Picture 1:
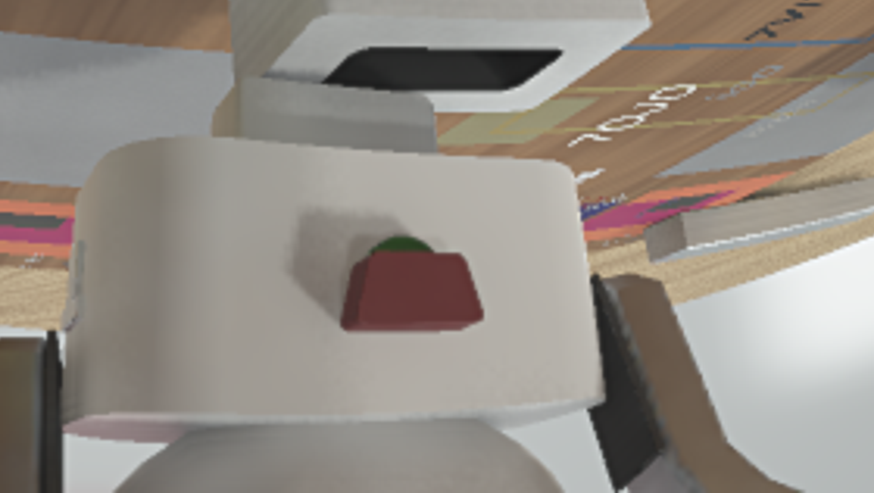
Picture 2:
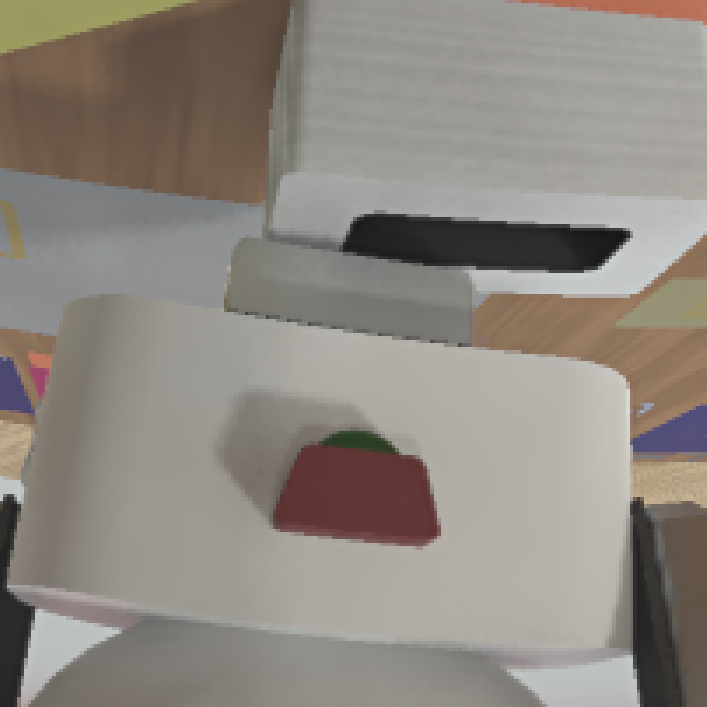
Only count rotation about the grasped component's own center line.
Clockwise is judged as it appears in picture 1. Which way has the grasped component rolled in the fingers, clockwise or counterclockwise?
Clockwise
